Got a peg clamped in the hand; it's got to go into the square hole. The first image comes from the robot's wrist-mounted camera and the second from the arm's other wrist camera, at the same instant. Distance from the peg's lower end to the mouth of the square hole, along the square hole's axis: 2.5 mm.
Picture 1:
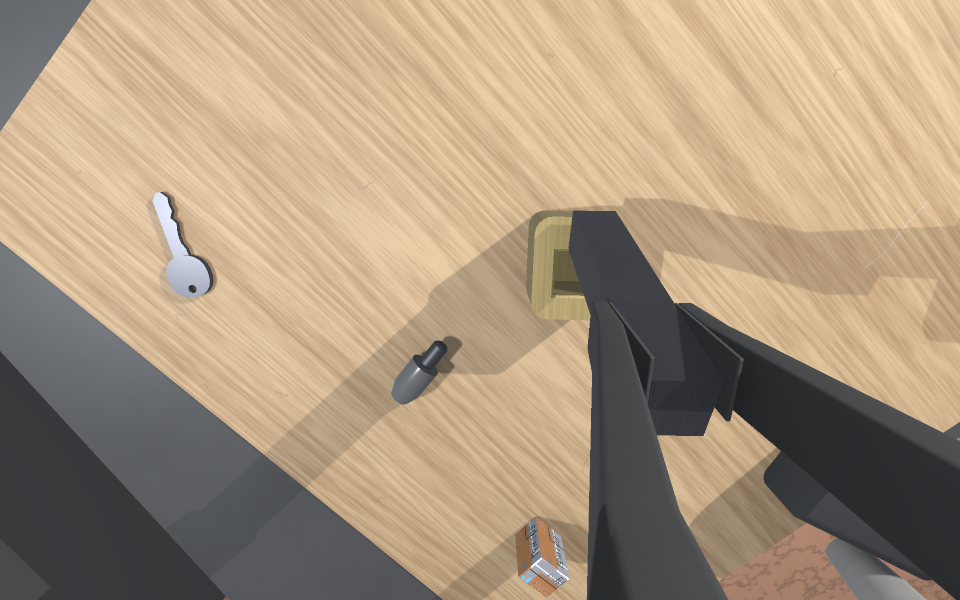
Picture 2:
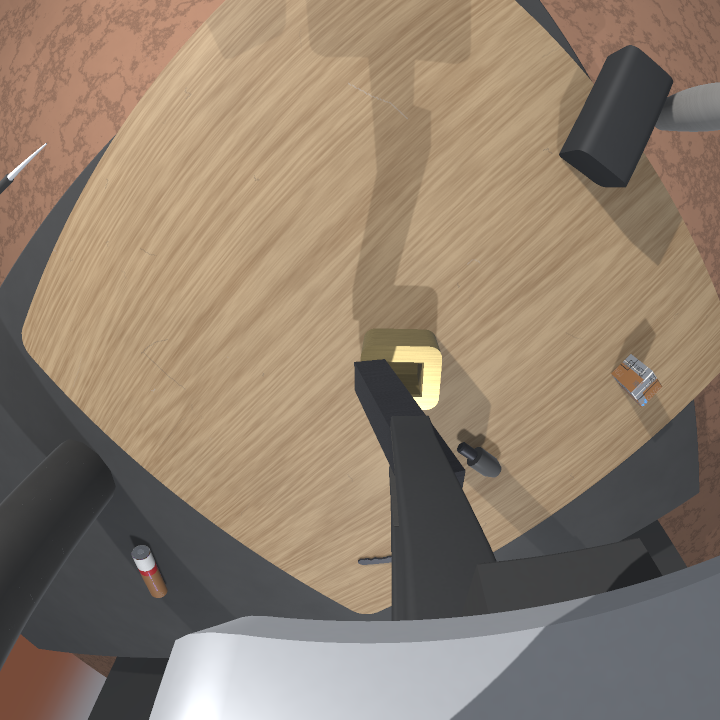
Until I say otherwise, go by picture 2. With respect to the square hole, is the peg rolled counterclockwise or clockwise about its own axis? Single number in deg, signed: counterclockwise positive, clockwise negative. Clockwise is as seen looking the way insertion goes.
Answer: 0.3

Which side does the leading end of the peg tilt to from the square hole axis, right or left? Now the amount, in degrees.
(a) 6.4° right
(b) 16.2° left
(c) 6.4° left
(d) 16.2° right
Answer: b

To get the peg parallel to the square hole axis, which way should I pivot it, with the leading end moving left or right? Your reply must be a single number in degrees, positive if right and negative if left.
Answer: 16.2

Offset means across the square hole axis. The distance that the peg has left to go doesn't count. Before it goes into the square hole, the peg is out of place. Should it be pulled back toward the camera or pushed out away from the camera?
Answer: Pushed out

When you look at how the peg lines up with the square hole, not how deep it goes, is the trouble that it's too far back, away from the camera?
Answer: No

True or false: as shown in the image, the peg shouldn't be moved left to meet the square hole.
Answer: True
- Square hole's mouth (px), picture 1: (577, 274)
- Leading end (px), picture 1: (591, 230)
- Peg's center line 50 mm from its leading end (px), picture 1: (622, 295)
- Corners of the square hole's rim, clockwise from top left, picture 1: (556, 251), (602, 252), (598, 296), (553, 295)
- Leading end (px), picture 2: (369, 374)
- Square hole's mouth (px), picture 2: (403, 379)
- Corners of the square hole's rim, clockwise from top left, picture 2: (386, 363), (422, 364), (420, 395), (386, 394)
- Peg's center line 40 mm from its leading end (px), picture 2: (390, 410)
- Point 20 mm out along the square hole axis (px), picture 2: (405, 397)
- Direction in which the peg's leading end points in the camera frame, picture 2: [-0.22, -0.37, 0.90]
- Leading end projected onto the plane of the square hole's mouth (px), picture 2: (369, 372)
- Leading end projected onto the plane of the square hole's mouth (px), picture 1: (590, 229)

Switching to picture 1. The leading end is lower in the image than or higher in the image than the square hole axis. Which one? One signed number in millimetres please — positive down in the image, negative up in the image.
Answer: -18

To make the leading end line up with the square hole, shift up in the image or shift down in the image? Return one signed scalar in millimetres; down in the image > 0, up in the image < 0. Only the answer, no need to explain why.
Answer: 18
